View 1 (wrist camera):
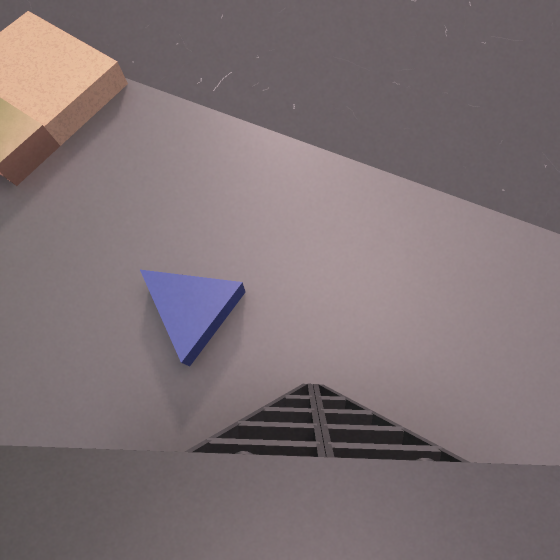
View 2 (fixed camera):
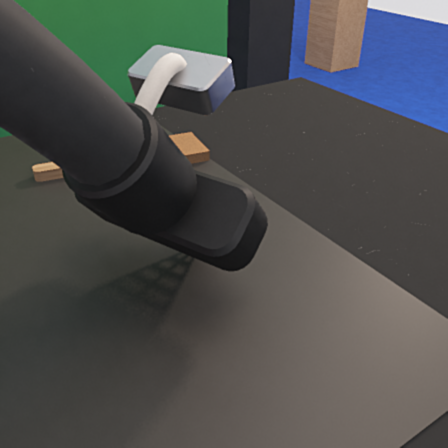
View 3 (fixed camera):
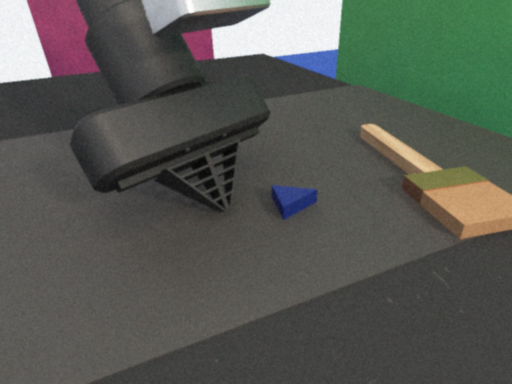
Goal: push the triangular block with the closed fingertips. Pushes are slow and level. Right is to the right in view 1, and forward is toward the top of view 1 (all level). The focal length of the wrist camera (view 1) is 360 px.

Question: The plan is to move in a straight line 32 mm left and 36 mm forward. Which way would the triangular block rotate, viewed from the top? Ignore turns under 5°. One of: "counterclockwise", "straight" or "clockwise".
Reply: counterclockwise
